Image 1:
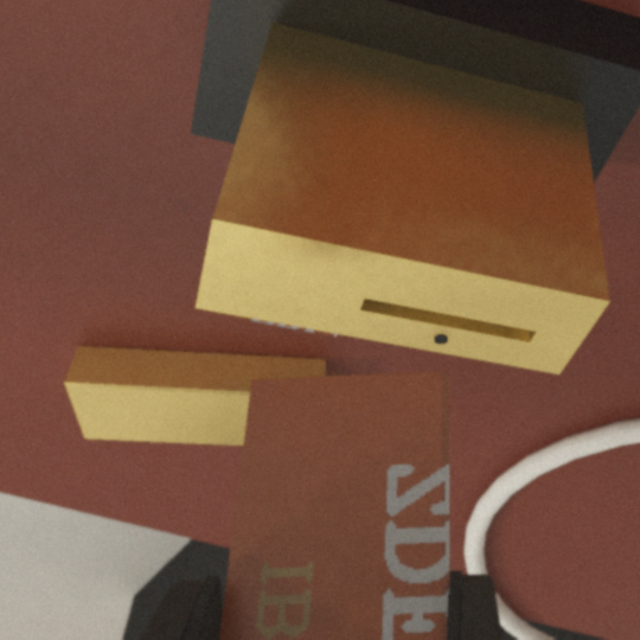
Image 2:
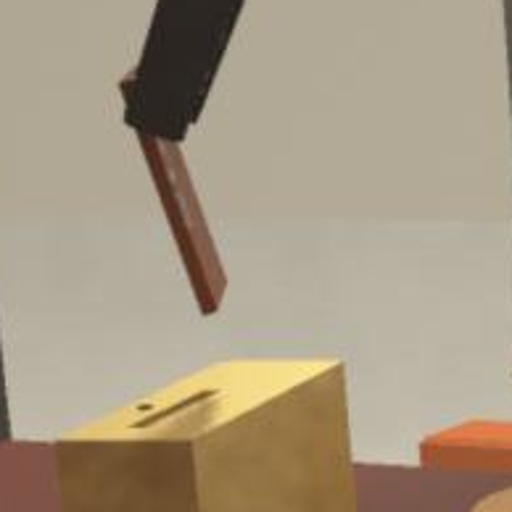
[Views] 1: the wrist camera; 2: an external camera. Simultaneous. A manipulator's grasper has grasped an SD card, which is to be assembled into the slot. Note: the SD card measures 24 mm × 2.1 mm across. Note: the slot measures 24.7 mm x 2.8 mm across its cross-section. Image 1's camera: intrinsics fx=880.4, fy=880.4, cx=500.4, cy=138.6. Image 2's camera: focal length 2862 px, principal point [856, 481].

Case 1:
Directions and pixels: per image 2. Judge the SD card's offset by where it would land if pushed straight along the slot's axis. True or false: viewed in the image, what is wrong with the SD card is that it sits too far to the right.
True

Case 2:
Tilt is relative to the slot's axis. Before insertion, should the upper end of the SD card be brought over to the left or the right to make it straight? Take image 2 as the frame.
right

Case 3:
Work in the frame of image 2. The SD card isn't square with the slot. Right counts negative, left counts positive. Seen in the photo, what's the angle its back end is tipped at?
14°

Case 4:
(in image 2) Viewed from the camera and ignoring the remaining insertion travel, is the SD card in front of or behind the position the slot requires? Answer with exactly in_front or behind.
behind

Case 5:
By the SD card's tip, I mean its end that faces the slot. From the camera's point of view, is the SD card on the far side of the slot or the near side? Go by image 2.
The far side
